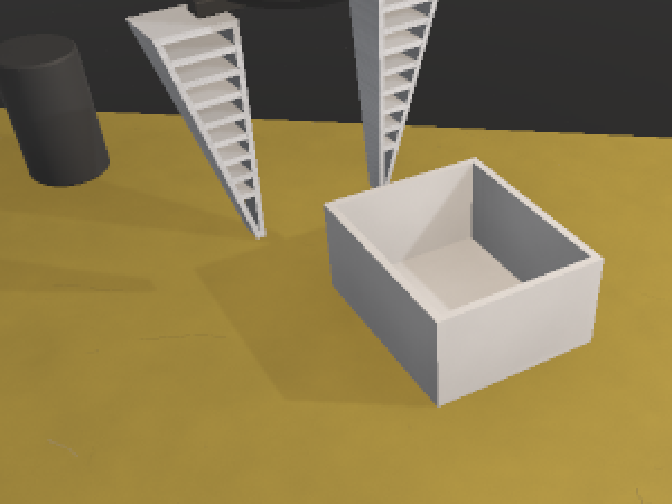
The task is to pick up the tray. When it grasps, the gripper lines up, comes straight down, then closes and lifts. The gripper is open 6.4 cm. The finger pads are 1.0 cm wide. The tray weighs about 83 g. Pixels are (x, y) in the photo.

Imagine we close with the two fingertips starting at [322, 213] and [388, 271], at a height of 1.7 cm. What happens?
It's held firmly, and lifts cleanly.
